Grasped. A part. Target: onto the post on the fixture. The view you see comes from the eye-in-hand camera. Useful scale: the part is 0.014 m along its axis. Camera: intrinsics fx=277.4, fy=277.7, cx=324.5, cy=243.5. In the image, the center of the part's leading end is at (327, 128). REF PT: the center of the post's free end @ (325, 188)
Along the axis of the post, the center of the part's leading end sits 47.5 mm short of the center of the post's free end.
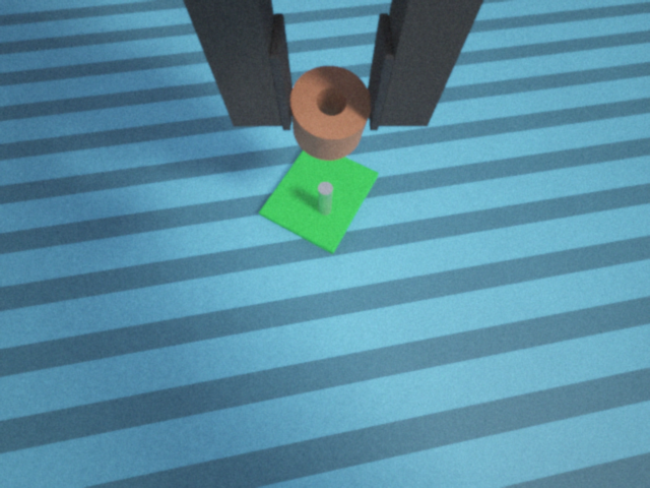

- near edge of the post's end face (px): (325, 194)
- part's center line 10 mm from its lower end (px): (330, 109)
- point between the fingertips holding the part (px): (330, 111)
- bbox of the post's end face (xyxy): [318, 181, 332, 194]
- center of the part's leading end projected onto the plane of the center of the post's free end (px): (325, 198)
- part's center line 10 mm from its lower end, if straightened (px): (328, 103)
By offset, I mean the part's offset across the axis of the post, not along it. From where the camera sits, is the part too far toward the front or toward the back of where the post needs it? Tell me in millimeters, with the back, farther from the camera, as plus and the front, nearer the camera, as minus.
-5.8 mm
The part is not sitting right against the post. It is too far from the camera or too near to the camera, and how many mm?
Too near to the camera, by 5.8 mm.
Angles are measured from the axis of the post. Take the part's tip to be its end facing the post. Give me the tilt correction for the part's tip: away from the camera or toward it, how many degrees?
Toward the camera, 11°
